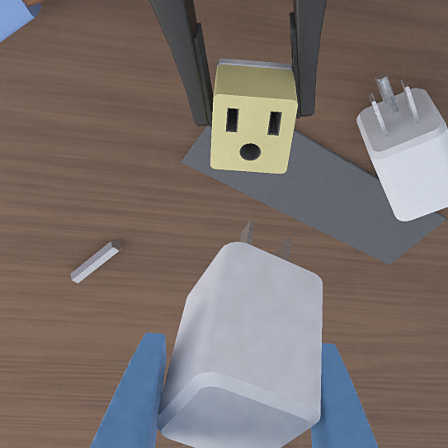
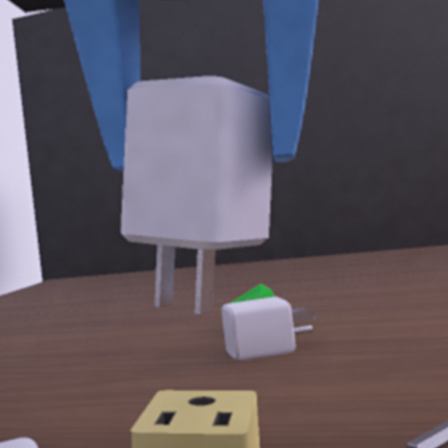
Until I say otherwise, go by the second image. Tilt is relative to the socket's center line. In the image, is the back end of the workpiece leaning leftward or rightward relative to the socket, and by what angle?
Rightward, 6°

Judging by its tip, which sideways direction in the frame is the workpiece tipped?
Left

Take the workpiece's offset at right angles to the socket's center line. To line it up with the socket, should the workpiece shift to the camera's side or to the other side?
the camera's side

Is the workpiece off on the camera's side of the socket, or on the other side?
the other side
